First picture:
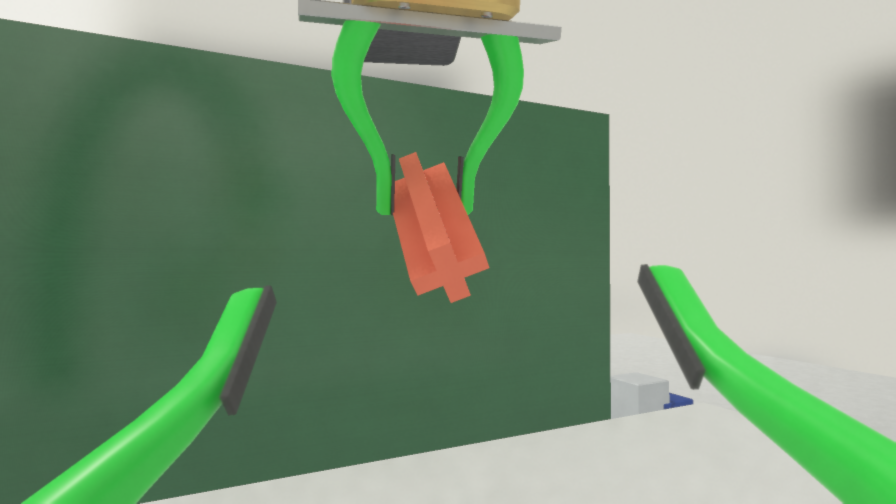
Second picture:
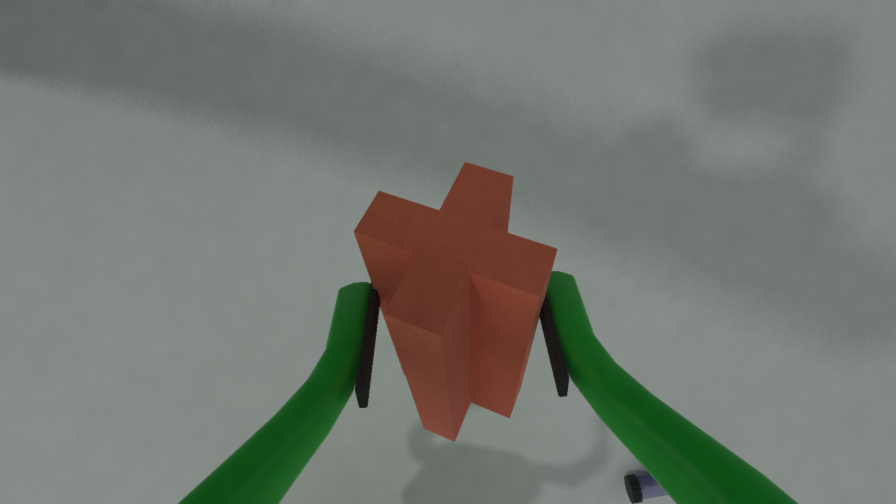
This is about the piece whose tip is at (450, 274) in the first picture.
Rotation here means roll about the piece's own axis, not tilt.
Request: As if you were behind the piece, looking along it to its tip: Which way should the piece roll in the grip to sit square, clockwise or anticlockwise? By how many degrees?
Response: Anticlockwise, 26°
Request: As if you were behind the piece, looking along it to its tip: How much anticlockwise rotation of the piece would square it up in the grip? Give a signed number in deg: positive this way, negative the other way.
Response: 26
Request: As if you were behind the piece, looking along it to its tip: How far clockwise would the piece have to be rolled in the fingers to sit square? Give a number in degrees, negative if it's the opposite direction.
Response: -26
